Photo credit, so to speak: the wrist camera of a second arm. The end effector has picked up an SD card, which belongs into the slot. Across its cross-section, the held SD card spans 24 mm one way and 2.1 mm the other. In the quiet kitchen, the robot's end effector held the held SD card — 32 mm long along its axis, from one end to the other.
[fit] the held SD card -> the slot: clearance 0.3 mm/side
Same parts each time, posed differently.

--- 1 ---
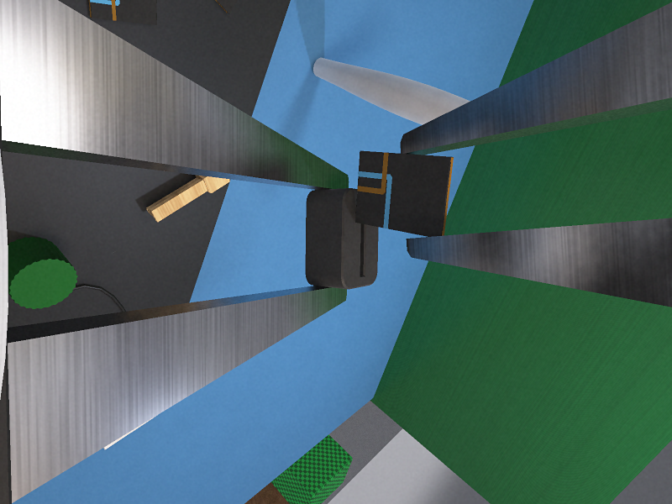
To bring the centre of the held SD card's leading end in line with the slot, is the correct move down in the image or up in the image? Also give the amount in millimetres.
down, 18.7 mm
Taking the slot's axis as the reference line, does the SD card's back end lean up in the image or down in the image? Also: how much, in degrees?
down, 9 degrees
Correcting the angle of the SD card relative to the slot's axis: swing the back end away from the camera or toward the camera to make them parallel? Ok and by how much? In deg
away, 3 degrees
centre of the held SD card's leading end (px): (358, 187)
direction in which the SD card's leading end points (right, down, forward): [-0.78, -0.20, 0.60]

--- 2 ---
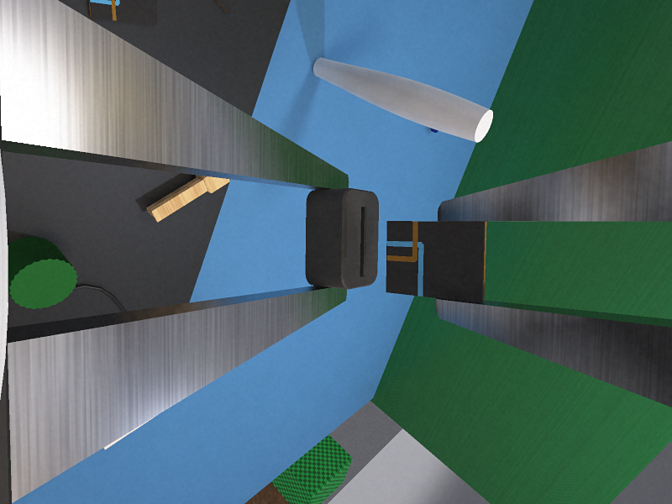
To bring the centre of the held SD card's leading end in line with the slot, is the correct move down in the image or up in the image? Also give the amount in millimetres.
up, 5.0 mm
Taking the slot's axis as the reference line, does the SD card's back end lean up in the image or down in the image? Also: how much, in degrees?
0 degrees
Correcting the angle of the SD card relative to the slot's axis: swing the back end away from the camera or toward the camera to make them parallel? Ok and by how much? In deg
0 degrees
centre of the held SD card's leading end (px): (387, 256)
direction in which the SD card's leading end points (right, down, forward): [-0.82, -0.04, 0.57]

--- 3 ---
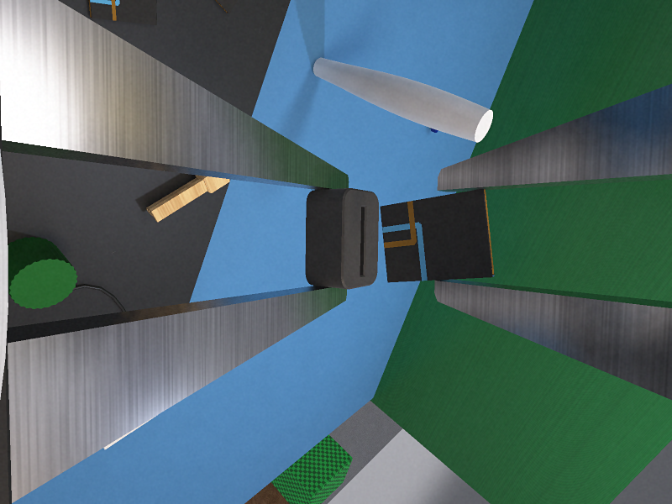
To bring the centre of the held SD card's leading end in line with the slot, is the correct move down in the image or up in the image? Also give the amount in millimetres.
up, 0.8 mm
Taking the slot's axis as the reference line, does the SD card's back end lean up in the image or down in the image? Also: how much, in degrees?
up, 7 degrees
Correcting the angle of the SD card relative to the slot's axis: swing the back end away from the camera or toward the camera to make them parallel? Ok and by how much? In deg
0 degrees
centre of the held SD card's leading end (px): (385, 244)
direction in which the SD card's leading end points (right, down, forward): [-0.81, 0.09, 0.58]

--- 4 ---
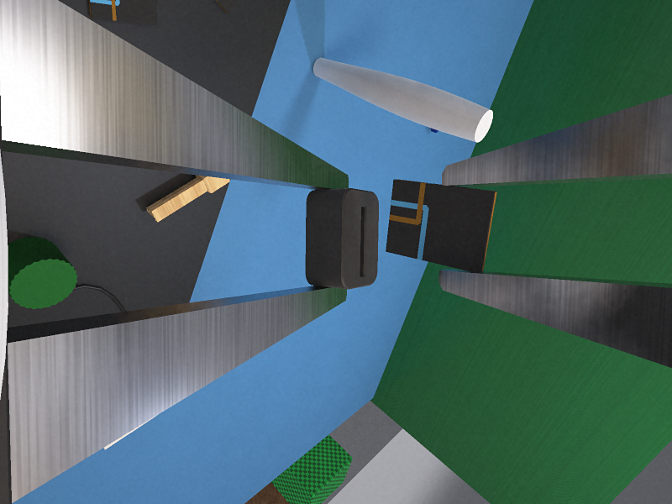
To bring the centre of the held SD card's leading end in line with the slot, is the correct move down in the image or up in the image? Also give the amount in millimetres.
down, 8.8 mm
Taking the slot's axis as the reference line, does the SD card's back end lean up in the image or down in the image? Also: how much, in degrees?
down, 9 degrees
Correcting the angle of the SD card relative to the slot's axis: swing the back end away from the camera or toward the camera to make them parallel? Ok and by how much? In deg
0 degrees
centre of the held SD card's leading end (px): (390, 215)
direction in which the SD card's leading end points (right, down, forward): [-0.81, -0.21, 0.56]

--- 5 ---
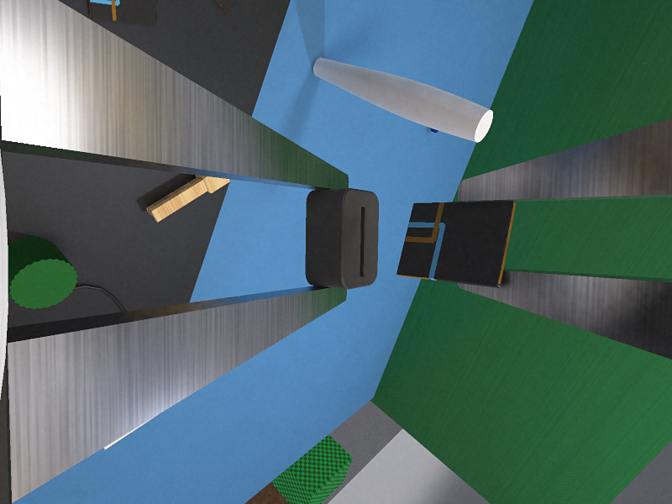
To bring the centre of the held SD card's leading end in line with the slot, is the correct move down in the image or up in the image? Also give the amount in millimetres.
down, 1.1 mm
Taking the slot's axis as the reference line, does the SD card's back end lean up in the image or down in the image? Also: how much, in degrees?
down, 1 degree
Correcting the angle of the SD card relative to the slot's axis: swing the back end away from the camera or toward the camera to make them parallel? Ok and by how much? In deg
away, 9 degrees
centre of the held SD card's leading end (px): (406, 239)
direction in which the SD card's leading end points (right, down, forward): [-0.72, -0.06, 0.69]
